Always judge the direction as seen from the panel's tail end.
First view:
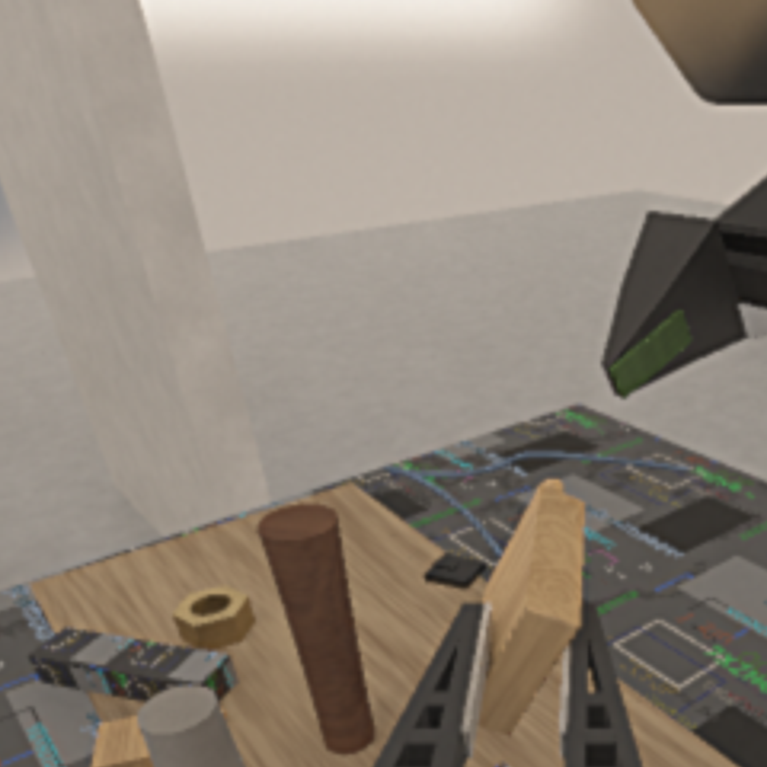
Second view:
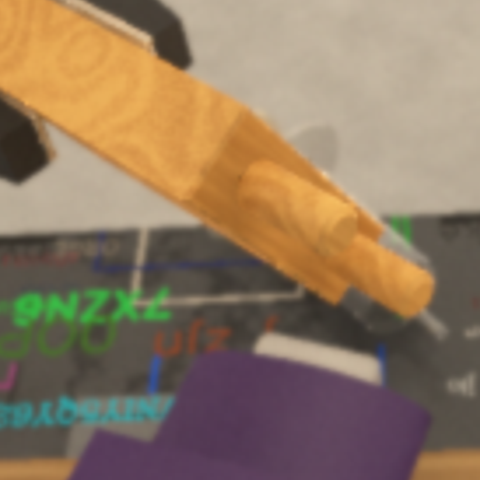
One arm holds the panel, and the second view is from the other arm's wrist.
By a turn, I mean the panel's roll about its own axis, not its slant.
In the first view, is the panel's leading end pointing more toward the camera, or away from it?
away
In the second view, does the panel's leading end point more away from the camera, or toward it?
toward
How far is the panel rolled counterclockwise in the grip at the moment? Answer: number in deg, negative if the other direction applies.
-27
